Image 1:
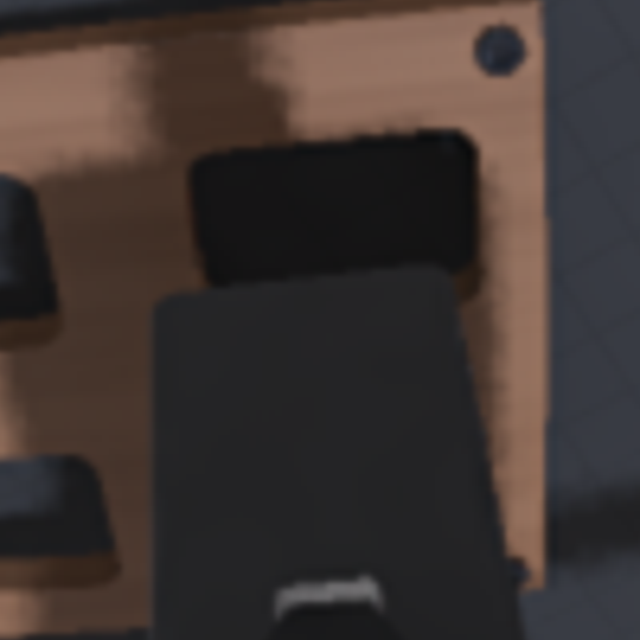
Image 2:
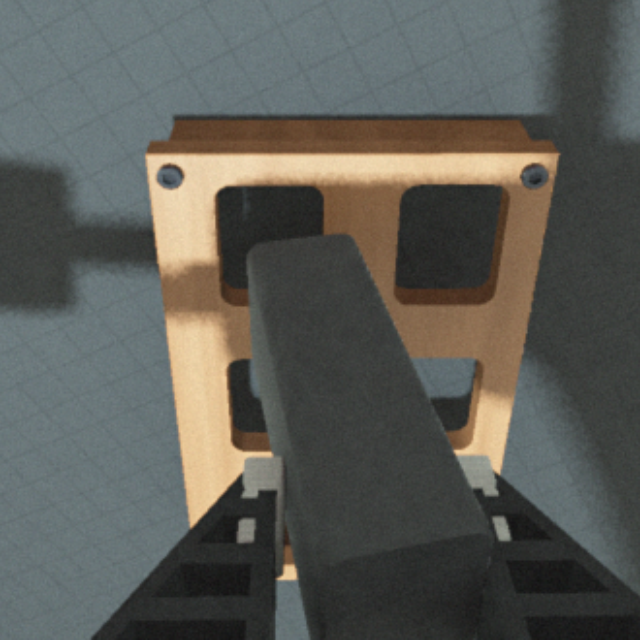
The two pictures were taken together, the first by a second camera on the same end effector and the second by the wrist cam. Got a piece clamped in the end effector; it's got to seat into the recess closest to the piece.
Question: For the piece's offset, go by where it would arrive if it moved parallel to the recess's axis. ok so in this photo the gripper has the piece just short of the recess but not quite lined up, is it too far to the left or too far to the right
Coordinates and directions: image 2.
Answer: too far to the right
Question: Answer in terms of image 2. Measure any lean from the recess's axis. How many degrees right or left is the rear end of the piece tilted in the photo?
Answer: 11° right.
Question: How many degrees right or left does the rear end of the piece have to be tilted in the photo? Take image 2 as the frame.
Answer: 11° left.
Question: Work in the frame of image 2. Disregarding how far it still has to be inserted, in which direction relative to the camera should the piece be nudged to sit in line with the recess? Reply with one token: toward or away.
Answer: toward
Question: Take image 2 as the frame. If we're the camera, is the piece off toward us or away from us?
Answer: away from us
